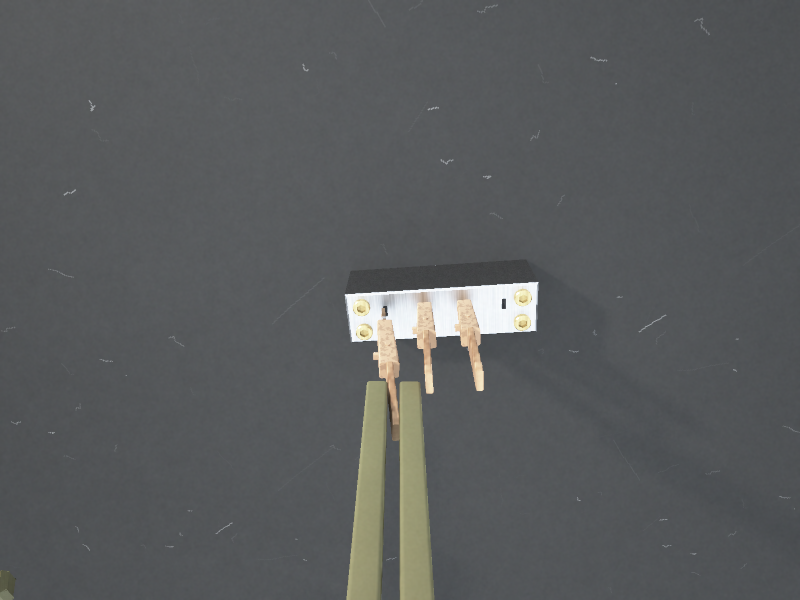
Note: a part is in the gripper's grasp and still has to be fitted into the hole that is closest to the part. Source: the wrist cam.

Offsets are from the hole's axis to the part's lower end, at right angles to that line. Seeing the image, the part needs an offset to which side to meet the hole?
The right
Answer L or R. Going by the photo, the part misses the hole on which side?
L
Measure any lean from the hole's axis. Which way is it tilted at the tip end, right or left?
left
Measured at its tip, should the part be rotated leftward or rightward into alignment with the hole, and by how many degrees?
Rightward, 7°
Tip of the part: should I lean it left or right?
Right.
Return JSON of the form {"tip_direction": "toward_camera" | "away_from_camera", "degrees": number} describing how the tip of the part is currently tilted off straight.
{"tip_direction": "toward_camera", "degrees": 9}
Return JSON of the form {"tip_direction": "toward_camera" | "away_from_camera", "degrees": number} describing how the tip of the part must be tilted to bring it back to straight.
{"tip_direction": "away_from_camera", "degrees": 9}
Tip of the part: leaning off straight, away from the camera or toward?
Toward
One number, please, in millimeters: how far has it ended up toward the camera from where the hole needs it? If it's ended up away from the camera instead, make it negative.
+1 mm
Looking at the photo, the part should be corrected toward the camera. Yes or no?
No
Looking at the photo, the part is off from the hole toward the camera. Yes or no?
Yes
